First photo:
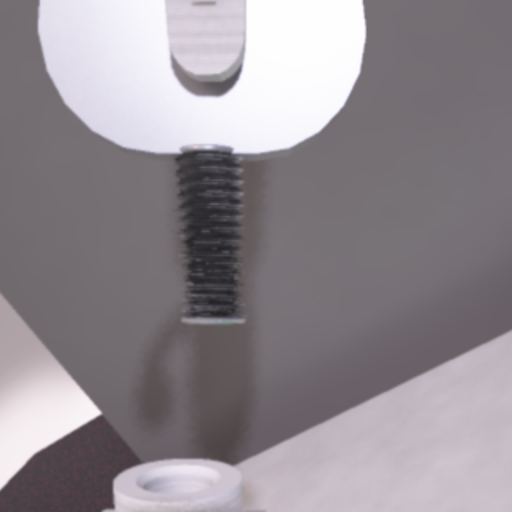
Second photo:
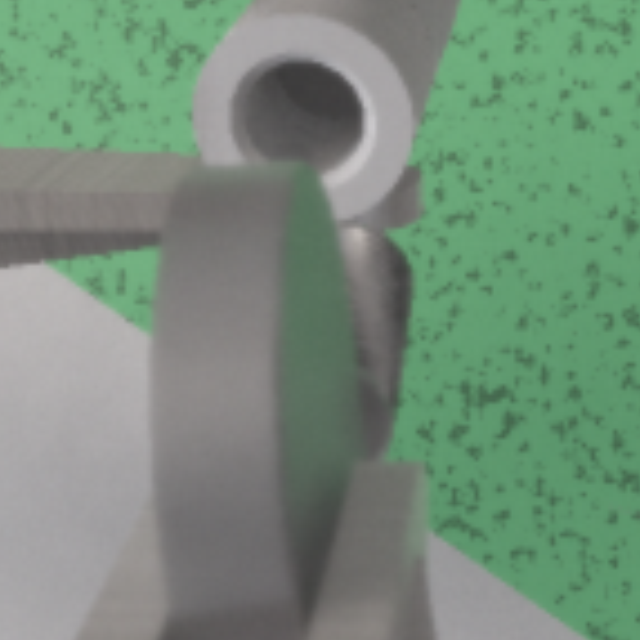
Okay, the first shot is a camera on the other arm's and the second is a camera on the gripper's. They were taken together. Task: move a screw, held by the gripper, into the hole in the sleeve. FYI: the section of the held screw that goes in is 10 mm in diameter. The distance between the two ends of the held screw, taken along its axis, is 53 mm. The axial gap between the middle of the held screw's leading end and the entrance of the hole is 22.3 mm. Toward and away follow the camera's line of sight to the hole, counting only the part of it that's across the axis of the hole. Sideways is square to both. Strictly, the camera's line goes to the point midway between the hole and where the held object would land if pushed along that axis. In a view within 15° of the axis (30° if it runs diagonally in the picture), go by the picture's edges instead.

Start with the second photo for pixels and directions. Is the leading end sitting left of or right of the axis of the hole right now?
Right
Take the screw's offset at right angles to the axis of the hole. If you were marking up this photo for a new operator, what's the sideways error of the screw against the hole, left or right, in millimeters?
Right, 8.4 mm
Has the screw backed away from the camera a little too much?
Yes
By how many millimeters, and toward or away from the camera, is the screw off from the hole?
1.7 mm away from the camera.
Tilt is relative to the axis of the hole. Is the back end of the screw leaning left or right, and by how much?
Right, 2°
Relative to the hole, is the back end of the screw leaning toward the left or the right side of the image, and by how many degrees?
Toward the right side, 2 degrees
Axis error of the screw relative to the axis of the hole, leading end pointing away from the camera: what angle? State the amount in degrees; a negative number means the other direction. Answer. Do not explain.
+2
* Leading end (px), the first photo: (213, 322)
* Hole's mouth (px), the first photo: (178, 478)
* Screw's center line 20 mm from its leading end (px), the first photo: (209, 180)
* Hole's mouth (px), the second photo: (302, 122)
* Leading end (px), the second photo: (349, 279)
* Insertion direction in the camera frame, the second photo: [-0.02, -0.39, 0.92]
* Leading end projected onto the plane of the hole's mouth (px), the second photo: (385, 179)
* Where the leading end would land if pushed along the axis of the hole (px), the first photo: (218, 464)
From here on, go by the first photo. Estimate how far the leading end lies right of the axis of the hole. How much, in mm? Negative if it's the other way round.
+6.1
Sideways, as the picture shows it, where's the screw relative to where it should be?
Too far right
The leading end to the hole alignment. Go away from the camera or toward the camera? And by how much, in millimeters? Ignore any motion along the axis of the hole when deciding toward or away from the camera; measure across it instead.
5.9 mm toward
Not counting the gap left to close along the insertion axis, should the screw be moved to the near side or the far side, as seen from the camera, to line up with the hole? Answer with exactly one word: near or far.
near
